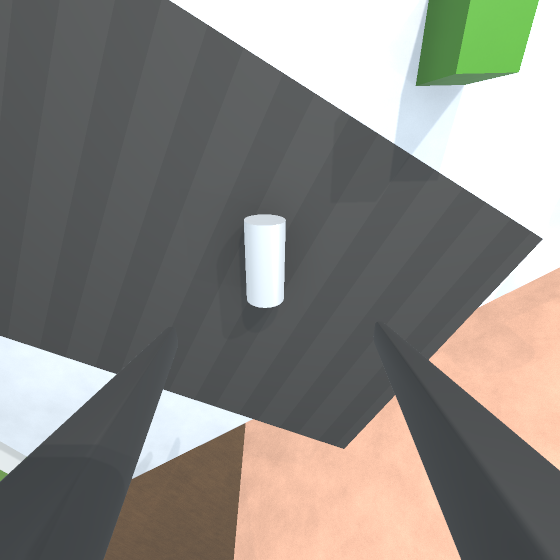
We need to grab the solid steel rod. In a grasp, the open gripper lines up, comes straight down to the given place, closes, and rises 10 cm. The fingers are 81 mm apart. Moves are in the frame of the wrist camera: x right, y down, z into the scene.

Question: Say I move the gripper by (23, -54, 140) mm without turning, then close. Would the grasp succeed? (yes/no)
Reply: no

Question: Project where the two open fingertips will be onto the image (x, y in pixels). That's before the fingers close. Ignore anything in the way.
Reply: (258, 243) and (350, 241)

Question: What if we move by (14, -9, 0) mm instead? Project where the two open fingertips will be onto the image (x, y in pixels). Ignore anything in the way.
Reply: (212, 312) and (409, 307)

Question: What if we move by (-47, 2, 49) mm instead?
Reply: (124, 322) and (266, 318)

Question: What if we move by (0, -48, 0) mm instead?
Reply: (176, 216) and (374, 212)

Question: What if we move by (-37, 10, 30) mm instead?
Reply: (125, 343) and (283, 339)
